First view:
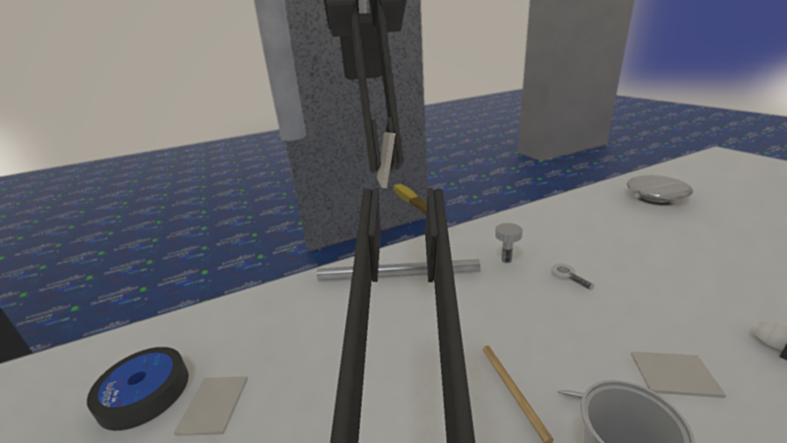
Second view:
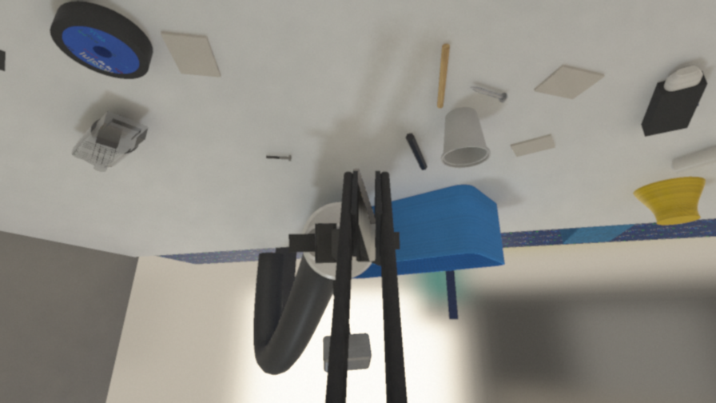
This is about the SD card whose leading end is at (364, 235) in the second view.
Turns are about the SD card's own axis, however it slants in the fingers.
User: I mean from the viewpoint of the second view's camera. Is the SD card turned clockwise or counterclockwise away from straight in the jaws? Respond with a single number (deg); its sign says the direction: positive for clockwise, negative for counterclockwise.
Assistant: -15

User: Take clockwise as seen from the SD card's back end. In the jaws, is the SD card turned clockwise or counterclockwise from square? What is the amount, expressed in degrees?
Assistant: Counterclockwise, 15 degrees

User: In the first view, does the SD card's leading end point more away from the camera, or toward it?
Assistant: Toward

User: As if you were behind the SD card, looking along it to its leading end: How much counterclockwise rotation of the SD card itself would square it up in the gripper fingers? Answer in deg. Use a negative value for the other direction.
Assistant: -15
